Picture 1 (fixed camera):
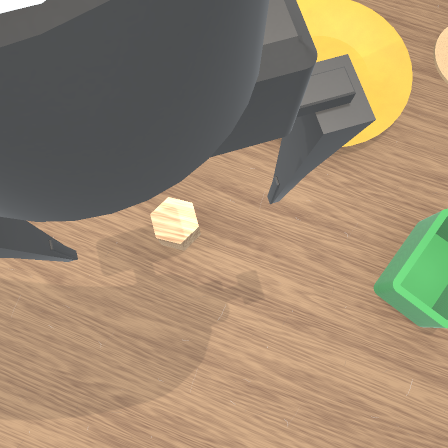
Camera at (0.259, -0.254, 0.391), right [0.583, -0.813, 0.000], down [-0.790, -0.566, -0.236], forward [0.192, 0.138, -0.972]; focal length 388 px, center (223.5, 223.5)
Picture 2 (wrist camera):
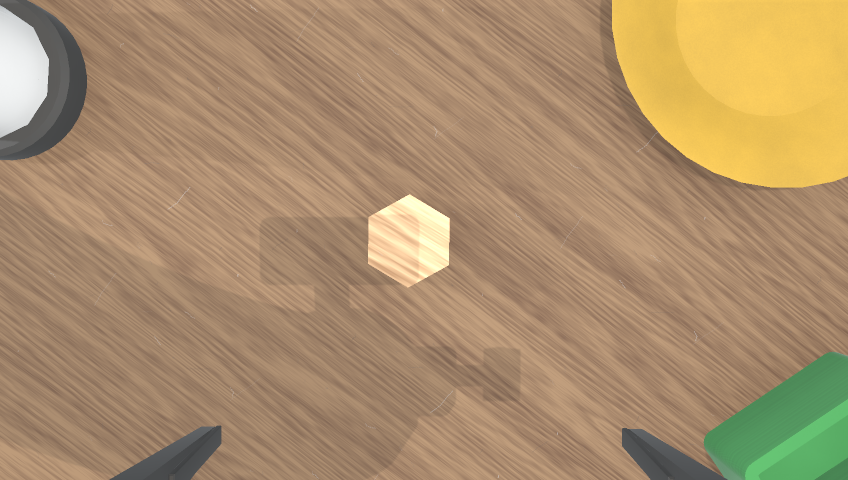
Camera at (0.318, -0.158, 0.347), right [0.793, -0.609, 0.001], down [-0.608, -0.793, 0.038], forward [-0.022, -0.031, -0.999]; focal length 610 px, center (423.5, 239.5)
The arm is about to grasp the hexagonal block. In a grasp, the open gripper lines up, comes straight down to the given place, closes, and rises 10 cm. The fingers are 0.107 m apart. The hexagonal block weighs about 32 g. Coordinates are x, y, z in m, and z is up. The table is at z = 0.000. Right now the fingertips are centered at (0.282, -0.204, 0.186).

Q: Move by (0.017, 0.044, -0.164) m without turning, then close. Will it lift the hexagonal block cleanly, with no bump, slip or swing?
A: Yes.
